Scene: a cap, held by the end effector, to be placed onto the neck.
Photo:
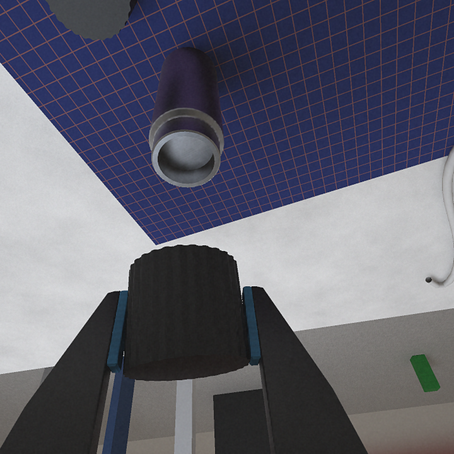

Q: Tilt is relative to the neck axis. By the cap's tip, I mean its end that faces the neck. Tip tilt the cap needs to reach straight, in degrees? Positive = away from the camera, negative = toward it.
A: +10.1°
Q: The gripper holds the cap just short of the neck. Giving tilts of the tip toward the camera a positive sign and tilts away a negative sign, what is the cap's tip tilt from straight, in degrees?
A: +10.1°
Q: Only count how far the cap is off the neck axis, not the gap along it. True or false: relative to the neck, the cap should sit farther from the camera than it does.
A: False
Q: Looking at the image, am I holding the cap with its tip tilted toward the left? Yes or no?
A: Yes
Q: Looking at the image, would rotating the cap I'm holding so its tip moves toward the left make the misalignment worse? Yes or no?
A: Yes
